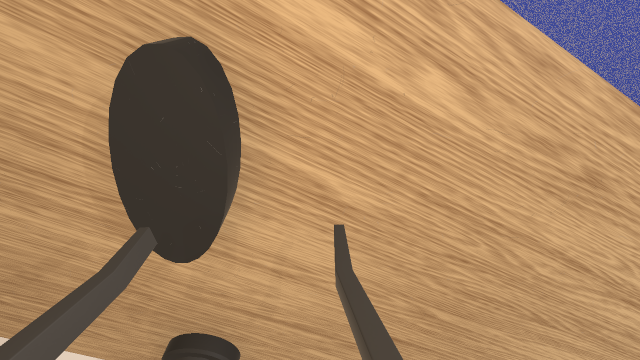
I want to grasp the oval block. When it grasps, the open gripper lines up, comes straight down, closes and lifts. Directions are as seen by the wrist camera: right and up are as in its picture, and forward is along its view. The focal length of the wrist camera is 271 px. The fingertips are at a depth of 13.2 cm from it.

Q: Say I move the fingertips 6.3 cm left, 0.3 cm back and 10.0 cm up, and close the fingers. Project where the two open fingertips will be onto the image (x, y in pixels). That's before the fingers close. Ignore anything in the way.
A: (18, 30) and (199, 22)

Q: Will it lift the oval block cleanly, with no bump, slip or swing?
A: No

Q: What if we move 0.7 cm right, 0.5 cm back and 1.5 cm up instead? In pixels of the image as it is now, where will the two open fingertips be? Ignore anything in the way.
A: (162, 205) and (350, 202)

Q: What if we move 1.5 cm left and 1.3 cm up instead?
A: (122, 210) and (302, 206)
